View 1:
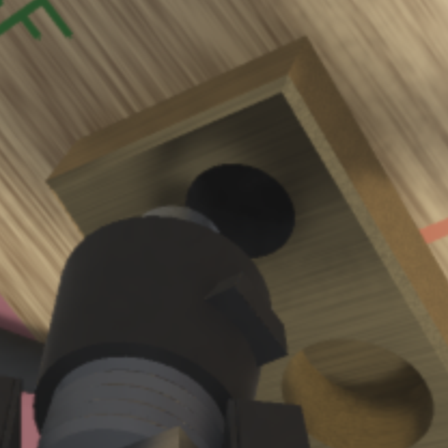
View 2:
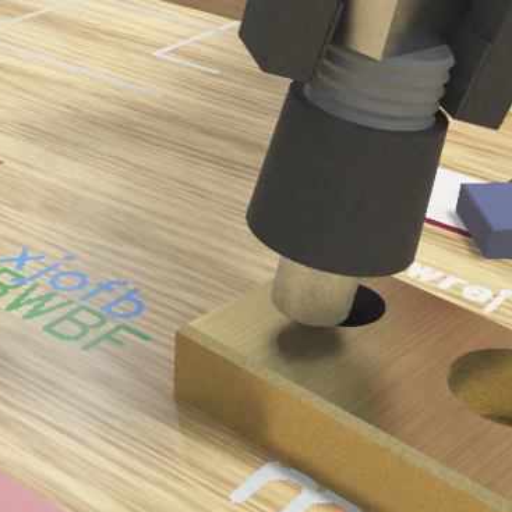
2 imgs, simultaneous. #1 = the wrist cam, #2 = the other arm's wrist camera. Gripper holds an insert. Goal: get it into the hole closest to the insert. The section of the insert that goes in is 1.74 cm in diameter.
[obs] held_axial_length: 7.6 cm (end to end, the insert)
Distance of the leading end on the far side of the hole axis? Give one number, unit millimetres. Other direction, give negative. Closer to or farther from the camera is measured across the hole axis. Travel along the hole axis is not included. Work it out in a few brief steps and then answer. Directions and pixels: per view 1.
View 1: leading end at (176, 244), hole at (239, 211)
View 2: leading end at (308, 305), hole at (341, 302)
Let g be the gap along the axis, d the offset away from view 1's camera, and s the offset to the right in view 1
s ≈ -7.6 mm
In view 1 it looks 9.9 mm out along the axis: 0.56 g + 0.83 d + 0.03 s = 9.9
In view 2 it looks -1.4 mm out along the axis: 0.86 g - 0.51 d + 0.05 s = -1.4
Solving: g = 4.3 mm, d = 9.3 mm
Answer: +9.3
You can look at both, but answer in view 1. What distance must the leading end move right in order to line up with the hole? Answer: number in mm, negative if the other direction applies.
+7.6
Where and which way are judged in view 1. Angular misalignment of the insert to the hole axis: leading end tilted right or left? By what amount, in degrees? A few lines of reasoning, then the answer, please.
Leading end at (176, 244)
30 mm back along its center line: (152, 353)
If it were straight, that would be at (124, 346)
The difference has a component of 28.6 px right
At about 6.43 px/mm, that's 28.6 / 6.43 = 4.4 mm
Its tail end leans asin(4.4 / 30) = 8° that way, so its leading end points left
Answer: Left, 8°
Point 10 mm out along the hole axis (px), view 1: (226, 241)
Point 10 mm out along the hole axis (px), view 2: (346, 263)
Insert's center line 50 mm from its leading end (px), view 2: (375, 81)
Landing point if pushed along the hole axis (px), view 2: (306, 322)
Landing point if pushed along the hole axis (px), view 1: (183, 231)
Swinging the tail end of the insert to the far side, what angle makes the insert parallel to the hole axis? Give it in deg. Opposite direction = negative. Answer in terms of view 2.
-2
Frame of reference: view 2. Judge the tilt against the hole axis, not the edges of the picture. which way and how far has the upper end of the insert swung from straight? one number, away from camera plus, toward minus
+2°
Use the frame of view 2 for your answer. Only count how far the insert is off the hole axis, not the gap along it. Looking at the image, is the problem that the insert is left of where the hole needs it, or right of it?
It's left of it.
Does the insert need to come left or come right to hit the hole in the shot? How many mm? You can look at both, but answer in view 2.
Right, 6.9 mm
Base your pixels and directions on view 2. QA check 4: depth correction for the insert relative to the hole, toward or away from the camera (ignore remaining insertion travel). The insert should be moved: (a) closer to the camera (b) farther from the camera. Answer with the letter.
b
